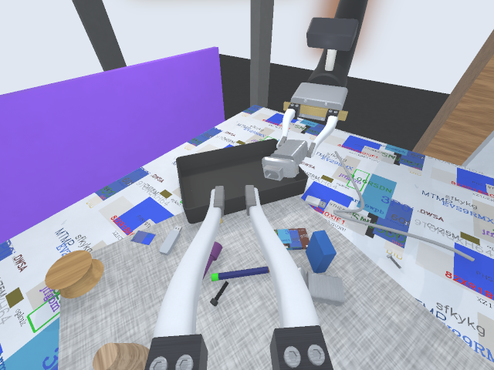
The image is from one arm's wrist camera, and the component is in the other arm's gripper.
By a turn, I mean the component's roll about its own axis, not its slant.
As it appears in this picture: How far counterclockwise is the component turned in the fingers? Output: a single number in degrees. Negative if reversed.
14
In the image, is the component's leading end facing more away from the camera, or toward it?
Toward
